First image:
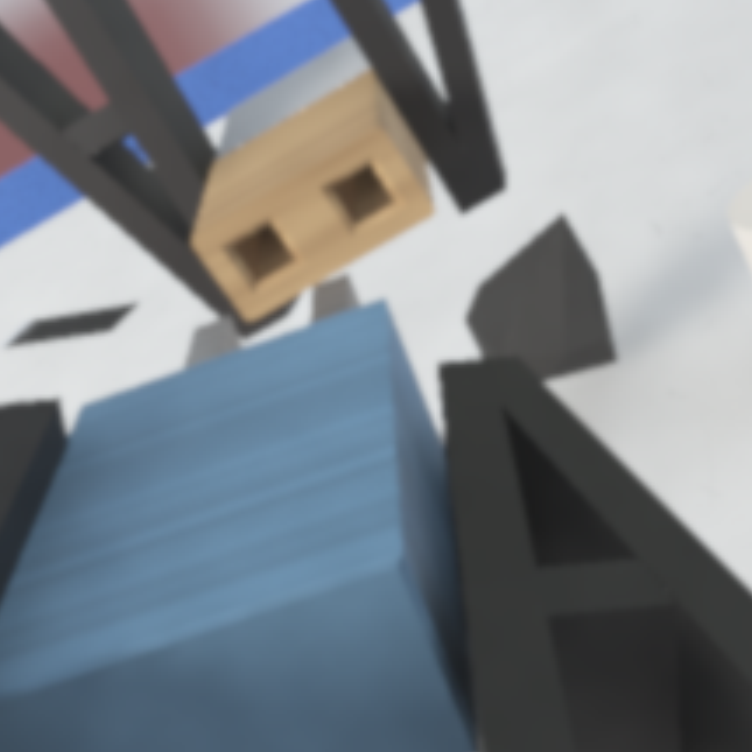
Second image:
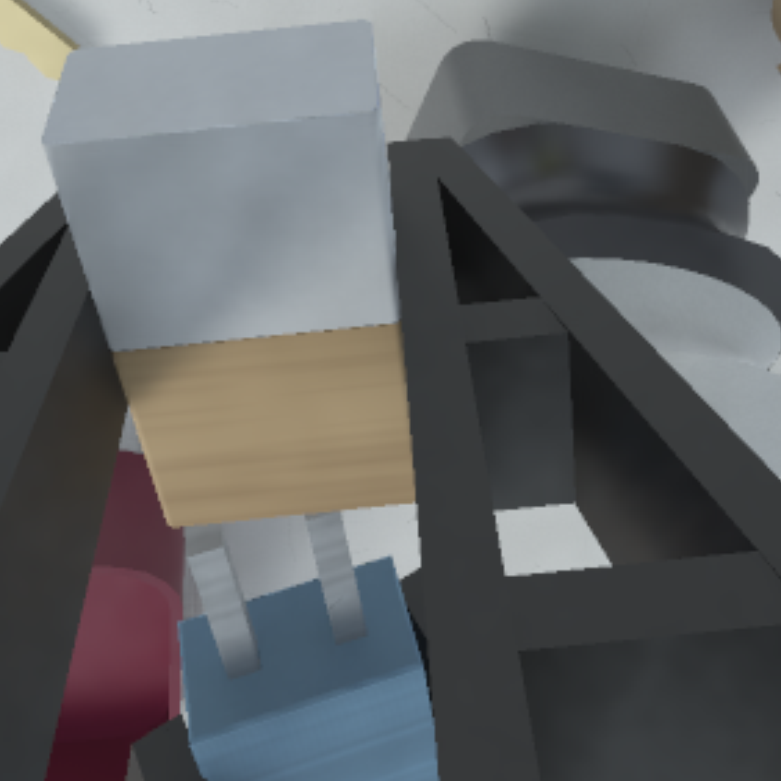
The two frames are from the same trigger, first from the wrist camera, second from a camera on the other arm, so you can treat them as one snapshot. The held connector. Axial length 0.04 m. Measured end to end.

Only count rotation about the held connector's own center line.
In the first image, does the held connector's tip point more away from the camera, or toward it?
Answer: Away

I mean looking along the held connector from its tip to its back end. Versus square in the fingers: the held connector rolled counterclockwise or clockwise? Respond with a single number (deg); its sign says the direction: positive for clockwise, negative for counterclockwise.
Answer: 15
